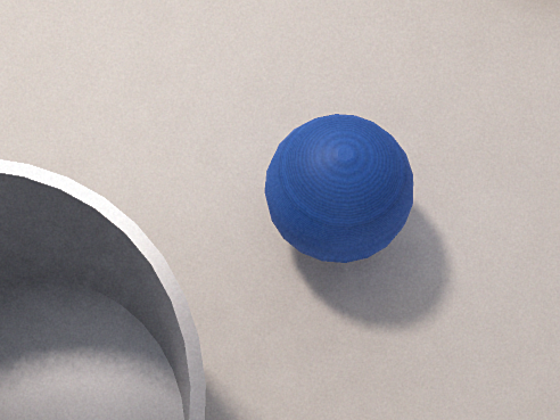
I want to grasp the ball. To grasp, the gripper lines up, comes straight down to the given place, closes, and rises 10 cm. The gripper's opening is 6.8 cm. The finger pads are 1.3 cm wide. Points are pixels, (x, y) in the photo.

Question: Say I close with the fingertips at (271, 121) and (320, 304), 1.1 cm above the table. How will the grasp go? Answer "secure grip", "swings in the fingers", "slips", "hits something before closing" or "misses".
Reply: secure grip
